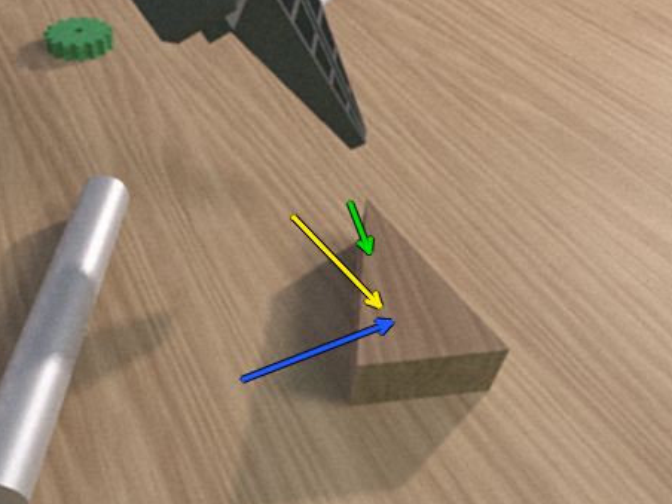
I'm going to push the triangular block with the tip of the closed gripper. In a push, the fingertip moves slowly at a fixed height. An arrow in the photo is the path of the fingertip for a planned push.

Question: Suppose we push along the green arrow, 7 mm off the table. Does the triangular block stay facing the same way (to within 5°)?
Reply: Yes
